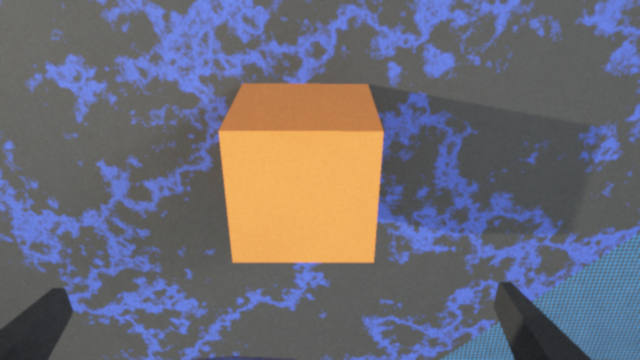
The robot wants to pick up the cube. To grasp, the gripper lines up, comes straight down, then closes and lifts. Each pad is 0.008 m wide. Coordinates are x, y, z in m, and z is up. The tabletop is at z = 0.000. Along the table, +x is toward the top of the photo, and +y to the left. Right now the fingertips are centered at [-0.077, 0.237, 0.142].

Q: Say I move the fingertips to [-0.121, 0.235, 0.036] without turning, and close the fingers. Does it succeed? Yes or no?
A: Yes
